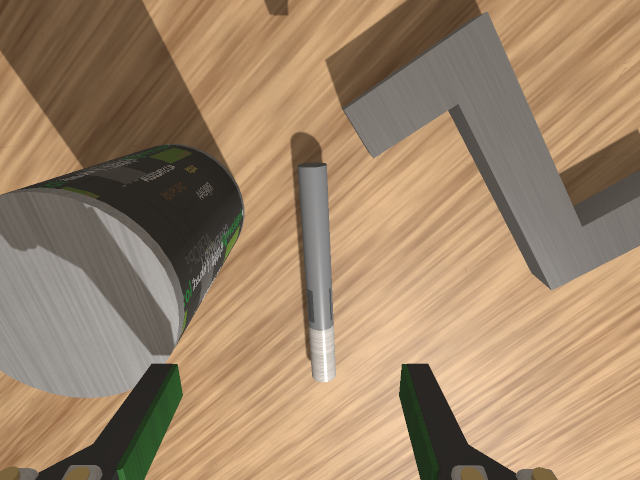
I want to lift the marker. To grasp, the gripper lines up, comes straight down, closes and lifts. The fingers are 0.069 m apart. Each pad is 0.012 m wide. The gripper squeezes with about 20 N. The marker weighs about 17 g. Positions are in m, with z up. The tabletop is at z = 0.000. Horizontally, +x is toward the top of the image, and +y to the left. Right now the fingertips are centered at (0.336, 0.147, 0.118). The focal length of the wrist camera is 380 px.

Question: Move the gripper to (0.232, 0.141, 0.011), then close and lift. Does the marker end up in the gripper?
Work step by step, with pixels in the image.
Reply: Open fingertips: (264, 389) and (366, 389)
Their height above the table: 0.011 m
Way in: clear.
Between the pads: nothing. They close 0.005 m to the side of it.
Answer: No.

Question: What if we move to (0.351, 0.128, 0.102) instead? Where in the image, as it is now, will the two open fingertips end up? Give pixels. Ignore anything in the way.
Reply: (245, 311) and (448, 311)

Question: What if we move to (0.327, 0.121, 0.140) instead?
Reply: (251, 459) and (506, 460)
